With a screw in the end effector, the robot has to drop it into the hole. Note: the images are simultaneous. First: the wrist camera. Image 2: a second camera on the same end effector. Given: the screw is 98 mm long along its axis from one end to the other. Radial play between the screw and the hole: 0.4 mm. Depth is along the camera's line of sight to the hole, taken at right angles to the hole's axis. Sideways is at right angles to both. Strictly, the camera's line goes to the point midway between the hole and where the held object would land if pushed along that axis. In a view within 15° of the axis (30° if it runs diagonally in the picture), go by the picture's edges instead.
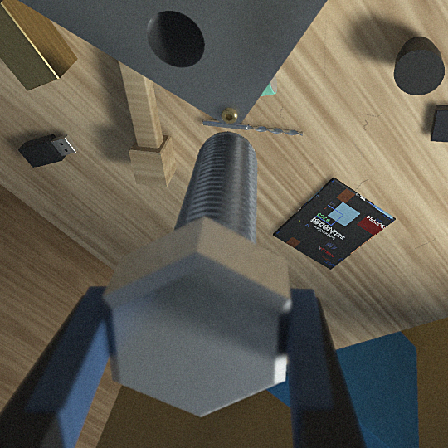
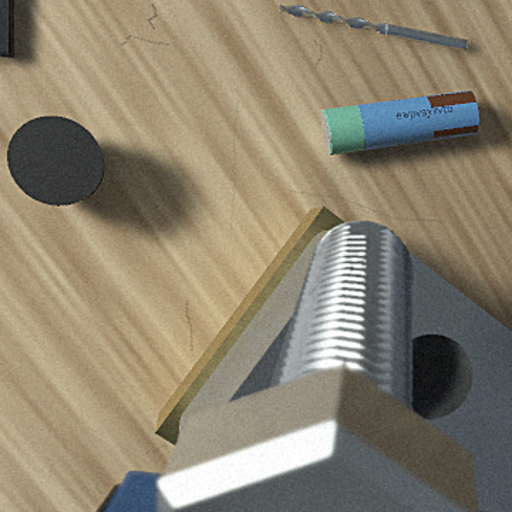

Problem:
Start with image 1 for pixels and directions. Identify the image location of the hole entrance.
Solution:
(175, 40)
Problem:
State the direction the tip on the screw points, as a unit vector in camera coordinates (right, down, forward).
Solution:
[-0.07, -0.44, 0.90]
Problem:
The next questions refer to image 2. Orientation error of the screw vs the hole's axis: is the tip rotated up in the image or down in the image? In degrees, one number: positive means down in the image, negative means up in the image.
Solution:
-16.7
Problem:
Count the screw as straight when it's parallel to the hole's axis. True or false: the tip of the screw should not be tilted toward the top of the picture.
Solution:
True
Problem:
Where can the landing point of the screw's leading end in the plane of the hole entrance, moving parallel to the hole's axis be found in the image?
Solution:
(338, 261)
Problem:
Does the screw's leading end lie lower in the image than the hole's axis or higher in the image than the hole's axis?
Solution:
Higher
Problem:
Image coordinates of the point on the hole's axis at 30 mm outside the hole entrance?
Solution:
(466, 398)
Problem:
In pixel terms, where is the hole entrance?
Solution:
(431, 376)
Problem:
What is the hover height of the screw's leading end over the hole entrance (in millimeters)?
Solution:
31.6 mm
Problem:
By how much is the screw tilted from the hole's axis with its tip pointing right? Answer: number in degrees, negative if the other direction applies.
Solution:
+12.8
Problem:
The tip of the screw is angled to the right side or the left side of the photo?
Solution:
It is angled to the right side.
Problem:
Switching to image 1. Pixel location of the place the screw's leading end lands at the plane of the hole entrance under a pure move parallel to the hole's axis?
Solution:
(247, 109)
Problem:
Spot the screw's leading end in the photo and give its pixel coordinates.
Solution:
(227, 159)
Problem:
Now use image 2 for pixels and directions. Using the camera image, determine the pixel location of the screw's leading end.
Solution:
(362, 267)
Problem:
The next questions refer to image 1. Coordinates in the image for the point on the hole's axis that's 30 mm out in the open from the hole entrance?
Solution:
(146, 82)
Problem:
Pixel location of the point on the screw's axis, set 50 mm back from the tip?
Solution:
(217, 224)
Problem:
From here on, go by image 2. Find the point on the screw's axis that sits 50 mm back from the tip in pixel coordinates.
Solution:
(344, 378)
